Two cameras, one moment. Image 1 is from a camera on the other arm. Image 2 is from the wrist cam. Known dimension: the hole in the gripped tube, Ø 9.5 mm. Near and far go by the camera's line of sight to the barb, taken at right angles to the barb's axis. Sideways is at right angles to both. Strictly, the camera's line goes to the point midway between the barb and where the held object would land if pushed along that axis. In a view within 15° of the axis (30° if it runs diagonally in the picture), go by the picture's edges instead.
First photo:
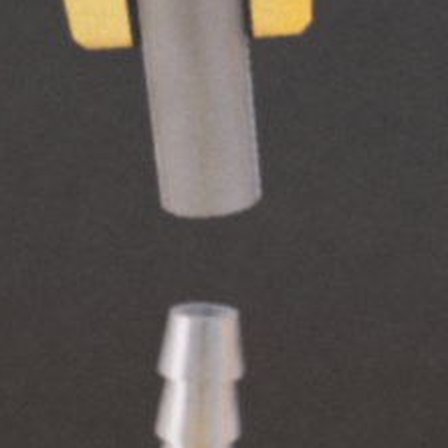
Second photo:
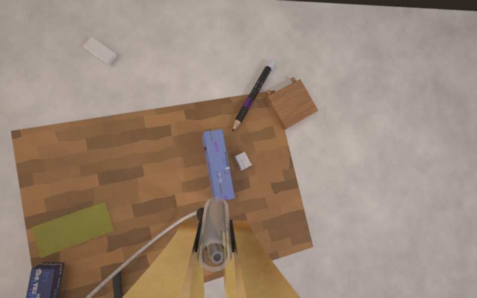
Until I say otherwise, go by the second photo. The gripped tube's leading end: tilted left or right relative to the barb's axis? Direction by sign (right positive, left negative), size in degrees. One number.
12
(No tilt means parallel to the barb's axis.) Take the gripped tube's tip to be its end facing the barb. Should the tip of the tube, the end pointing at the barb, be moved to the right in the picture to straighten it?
No
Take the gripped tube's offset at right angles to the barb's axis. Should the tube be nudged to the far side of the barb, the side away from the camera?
Yes
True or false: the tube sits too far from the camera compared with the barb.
False
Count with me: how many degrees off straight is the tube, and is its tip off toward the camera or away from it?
7 degrees, toward the camera.
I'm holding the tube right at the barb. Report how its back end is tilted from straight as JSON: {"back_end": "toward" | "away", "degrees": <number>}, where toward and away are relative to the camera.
{"back_end": "away", "degrees": 7}
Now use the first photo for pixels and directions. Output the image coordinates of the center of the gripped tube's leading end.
(211, 201)
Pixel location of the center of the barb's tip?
(204, 311)
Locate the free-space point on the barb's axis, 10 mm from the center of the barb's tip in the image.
(209, 216)
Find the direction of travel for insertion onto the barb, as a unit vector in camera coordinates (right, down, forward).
[-0.06, 0.99, 0.15]
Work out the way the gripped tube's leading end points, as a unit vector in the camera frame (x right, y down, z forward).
[0.08, 0.94, 0.34]
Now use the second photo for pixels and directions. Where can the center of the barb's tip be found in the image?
(217, 257)
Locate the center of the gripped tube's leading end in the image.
(216, 207)
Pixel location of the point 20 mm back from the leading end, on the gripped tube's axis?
(215, 223)
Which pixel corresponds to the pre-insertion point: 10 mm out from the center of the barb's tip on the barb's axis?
(219, 264)
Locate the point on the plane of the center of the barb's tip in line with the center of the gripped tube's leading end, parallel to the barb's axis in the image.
(214, 205)
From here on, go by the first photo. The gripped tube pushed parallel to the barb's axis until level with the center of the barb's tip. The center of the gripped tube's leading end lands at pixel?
(208, 259)
